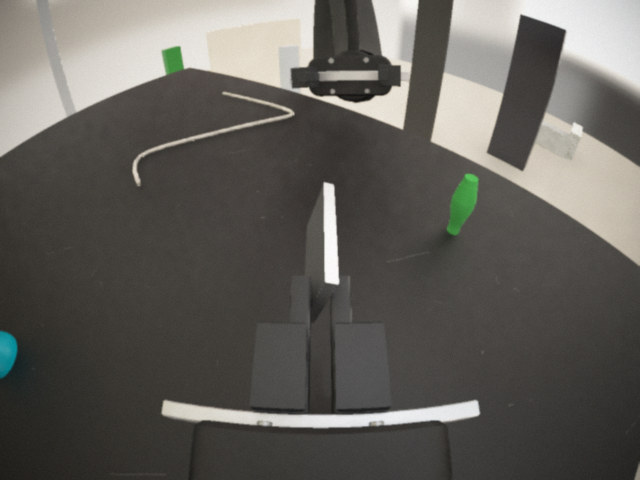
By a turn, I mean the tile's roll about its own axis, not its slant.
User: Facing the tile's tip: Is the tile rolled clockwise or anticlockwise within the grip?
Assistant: Anticlockwise
